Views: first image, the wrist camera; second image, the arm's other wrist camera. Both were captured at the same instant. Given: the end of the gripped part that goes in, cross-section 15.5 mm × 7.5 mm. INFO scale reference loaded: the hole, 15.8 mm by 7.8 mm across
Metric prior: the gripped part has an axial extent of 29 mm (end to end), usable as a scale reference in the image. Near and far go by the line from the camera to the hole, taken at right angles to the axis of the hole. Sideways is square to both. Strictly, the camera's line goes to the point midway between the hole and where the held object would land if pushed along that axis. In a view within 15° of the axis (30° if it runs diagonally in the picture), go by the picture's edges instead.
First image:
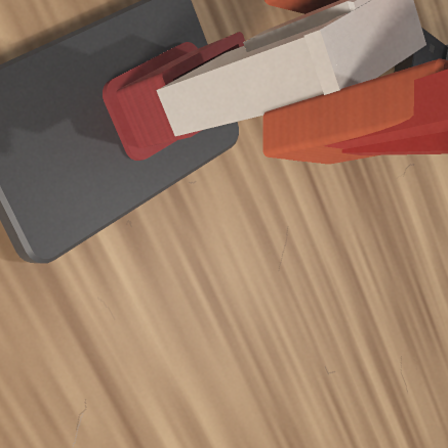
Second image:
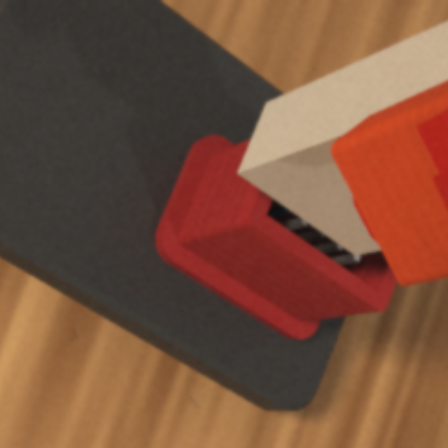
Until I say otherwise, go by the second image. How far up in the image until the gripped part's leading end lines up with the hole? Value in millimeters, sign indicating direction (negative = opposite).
-4
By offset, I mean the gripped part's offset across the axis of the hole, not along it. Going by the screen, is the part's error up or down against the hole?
The error is up on the screen.
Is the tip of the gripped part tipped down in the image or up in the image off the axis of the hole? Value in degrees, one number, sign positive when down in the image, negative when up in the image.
0.0
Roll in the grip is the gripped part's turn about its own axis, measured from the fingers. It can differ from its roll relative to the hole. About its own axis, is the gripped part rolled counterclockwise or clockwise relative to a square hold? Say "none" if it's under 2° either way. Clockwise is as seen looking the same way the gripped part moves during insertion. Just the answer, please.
Counterclockwise
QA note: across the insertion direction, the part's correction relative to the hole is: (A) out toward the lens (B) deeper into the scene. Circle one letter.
B
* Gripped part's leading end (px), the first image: (199, 94)
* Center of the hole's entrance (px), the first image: (215, 83)
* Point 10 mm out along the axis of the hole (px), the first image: (263, 67)
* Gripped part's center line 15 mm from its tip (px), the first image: (277, 69)
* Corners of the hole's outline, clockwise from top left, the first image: (172, 79), (238, 43), (254, 87), (190, 124)
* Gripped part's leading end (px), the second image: (309, 181)
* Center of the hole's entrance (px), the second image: (337, 220)
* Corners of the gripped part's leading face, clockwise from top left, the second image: (264, 103), (379, 188), (352, 255), (235, 174)
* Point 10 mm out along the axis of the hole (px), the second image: (413, 200)
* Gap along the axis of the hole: 3 mm
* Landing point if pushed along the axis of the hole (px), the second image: (292, 187)
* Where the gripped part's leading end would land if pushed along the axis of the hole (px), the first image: (188, 97)
